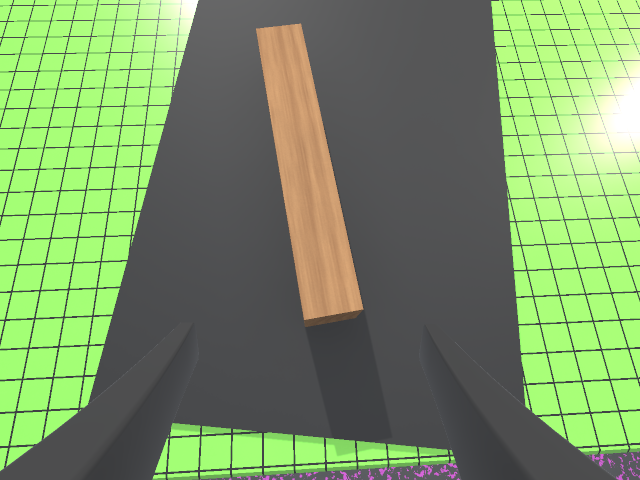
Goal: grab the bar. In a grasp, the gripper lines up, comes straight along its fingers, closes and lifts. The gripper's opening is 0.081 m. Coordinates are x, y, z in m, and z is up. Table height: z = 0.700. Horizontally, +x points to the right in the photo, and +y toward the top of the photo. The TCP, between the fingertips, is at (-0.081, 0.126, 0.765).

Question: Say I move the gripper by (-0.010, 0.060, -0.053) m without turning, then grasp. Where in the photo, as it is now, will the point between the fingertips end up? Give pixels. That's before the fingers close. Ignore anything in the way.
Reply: (292, 234)

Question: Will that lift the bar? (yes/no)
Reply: yes

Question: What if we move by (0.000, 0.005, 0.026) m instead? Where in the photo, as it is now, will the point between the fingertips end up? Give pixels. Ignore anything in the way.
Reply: (310, 317)

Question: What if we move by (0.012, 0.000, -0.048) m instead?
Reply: (335, 347)

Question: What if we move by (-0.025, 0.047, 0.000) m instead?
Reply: (249, 220)

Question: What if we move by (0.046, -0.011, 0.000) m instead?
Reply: (439, 372)

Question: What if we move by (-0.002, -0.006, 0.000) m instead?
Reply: (303, 357)

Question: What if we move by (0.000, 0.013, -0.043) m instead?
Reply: (310, 320)

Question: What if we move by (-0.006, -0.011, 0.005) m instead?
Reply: (290, 373)
